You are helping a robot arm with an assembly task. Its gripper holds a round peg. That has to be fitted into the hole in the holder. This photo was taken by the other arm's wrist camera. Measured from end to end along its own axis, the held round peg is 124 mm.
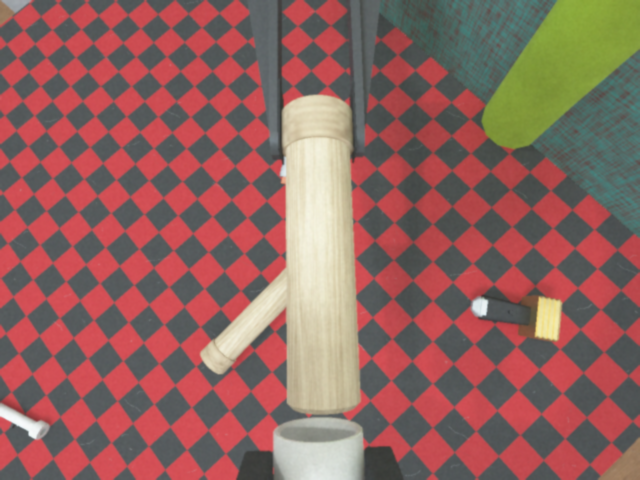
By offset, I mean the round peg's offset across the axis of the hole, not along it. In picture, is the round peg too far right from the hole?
Yes
